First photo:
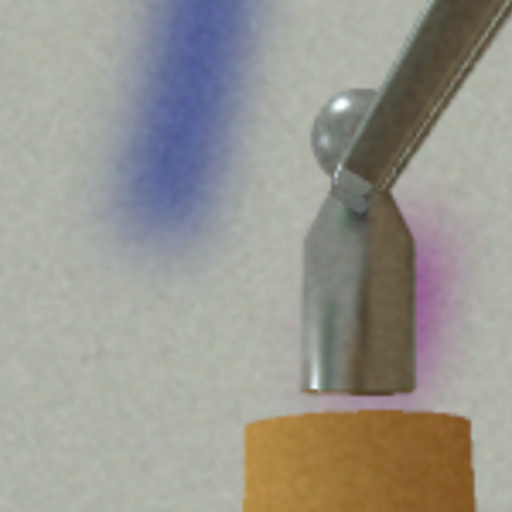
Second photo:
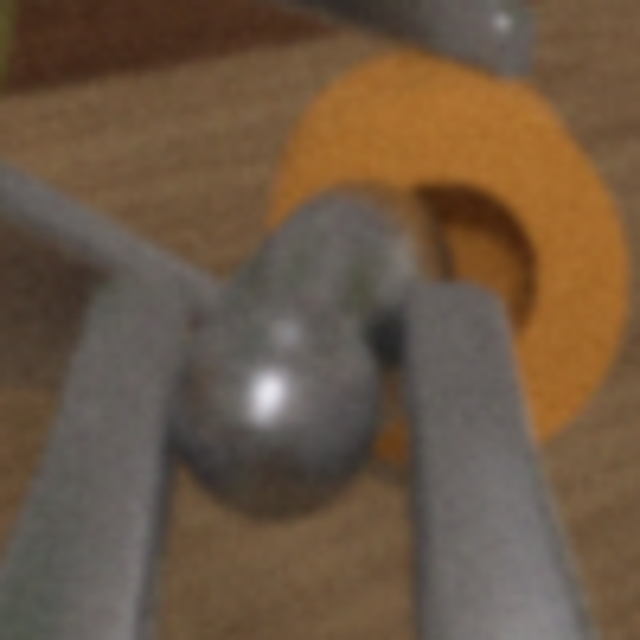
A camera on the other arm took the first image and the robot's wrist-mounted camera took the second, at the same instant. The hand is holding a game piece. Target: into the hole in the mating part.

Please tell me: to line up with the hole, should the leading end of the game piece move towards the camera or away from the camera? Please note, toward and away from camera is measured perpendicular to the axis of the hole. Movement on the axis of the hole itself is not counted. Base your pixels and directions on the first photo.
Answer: Away
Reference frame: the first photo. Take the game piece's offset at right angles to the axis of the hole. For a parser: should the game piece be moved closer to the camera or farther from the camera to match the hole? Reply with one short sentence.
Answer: It should be moved farther from the camera.
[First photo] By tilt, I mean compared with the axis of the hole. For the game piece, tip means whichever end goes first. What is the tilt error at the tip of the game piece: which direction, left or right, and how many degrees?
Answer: Left, 2°
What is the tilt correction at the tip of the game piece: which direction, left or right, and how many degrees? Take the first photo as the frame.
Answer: Right, 2°
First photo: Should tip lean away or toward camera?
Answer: toward
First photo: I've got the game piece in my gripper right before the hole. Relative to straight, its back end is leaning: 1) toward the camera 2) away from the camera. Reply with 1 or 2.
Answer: 1
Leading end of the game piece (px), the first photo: (357,393)
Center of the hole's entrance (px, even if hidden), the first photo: (357,426)
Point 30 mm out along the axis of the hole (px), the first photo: (353,199)
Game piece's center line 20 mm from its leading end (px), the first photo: (359,228)
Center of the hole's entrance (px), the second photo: (446,277)
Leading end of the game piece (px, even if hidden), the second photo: (364,273)
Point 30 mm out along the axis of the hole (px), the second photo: (474,399)
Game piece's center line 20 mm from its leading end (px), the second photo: (313,349)
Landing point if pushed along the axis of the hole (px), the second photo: (364,263)
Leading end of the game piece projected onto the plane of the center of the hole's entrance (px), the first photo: (357,419)
